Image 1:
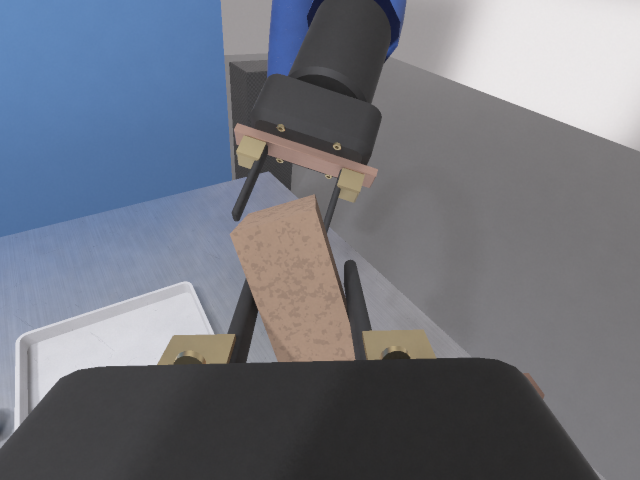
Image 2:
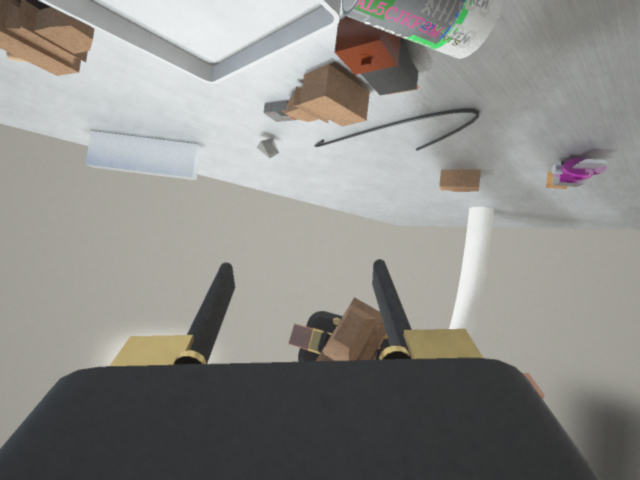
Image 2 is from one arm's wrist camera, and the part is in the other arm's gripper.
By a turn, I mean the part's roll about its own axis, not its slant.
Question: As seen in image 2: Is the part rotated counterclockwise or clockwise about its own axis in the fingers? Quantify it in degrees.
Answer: Clockwise, 15°
